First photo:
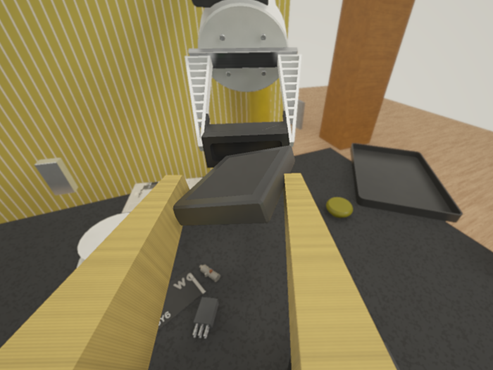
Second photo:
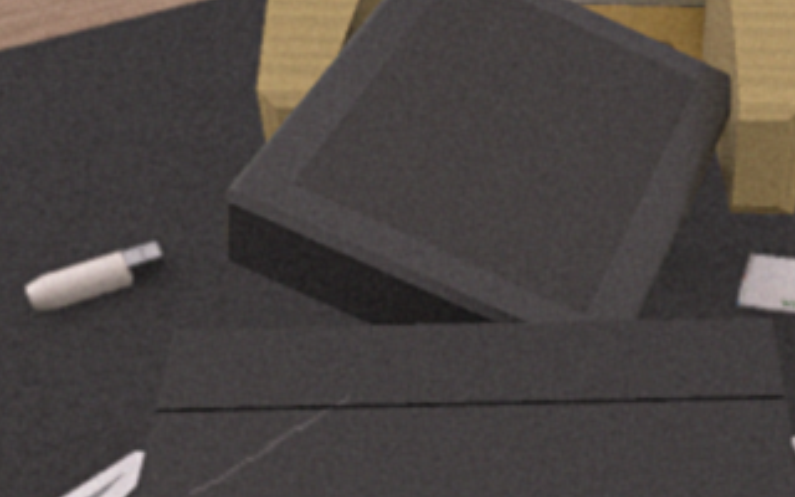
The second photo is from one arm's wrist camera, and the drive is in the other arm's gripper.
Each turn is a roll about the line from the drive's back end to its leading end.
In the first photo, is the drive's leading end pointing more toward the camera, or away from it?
away

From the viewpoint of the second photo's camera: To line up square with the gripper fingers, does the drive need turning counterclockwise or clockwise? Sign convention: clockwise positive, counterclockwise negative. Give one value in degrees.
-16

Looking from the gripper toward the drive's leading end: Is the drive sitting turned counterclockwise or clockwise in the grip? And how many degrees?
counterclockwise, 16 degrees

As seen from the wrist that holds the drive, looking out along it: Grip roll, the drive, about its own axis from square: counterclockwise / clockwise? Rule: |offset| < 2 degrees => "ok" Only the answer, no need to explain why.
counterclockwise
